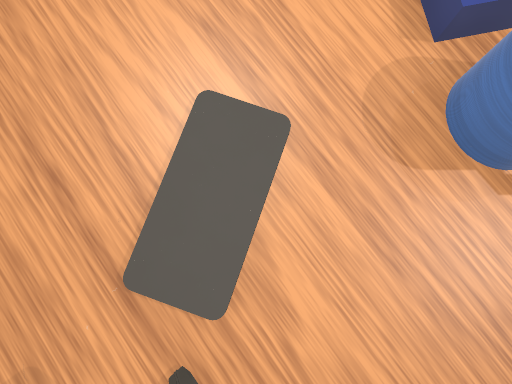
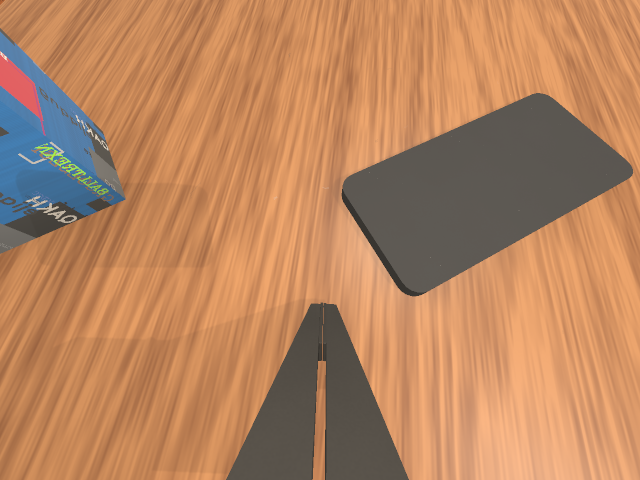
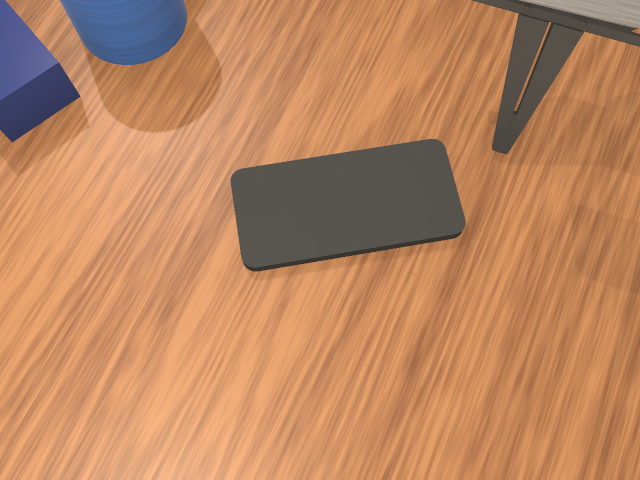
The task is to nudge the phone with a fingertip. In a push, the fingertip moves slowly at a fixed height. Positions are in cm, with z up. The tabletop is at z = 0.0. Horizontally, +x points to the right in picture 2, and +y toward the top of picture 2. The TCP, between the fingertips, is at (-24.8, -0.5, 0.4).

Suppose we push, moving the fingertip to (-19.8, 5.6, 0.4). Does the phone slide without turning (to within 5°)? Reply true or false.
false

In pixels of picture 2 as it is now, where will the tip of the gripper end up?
(415, 195)

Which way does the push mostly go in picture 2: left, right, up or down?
up

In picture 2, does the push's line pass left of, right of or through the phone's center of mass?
Left of it

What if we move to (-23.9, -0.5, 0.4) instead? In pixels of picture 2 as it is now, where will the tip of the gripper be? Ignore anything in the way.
(342, 310)

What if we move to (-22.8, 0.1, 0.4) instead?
(365, 296)

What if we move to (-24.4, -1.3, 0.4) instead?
(332, 329)
